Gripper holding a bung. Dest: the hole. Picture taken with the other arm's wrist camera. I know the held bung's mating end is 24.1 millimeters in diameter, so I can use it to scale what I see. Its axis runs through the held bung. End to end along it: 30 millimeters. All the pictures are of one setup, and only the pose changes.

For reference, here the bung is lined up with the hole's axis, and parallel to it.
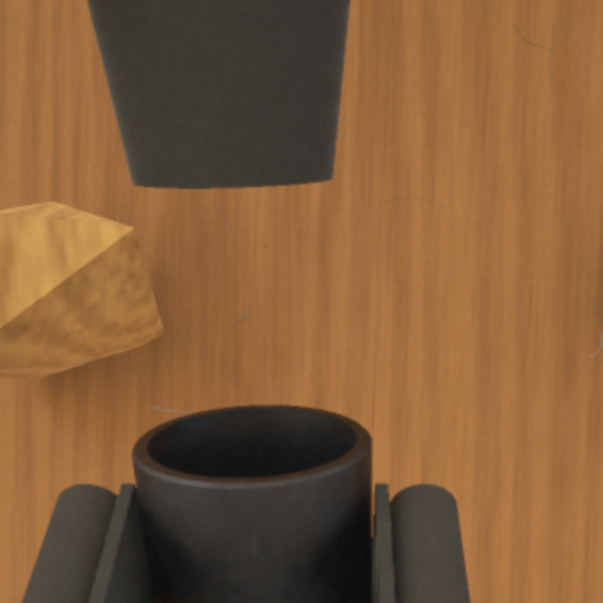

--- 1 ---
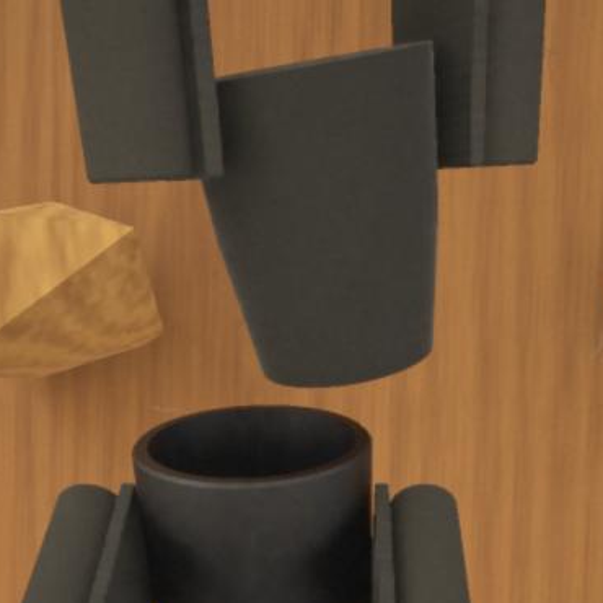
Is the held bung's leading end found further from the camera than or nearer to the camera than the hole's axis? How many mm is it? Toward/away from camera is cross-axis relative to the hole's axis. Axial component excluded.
further, 4.2 mm
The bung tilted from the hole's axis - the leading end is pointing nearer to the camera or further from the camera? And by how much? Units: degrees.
further, 3°

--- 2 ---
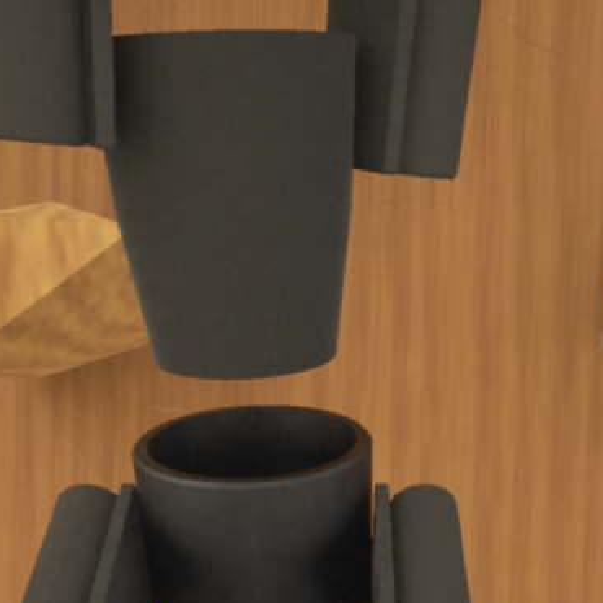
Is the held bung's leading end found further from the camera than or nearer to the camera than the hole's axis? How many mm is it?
nearer, 0.1 mm
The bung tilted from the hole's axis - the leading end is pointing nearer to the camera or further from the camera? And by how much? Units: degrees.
0°
